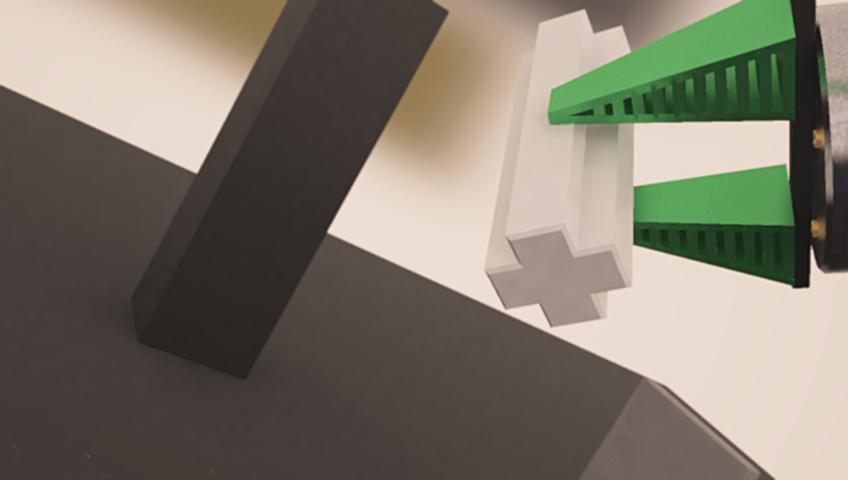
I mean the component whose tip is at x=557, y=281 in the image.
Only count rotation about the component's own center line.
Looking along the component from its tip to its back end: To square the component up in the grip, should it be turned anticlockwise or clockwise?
Clockwise
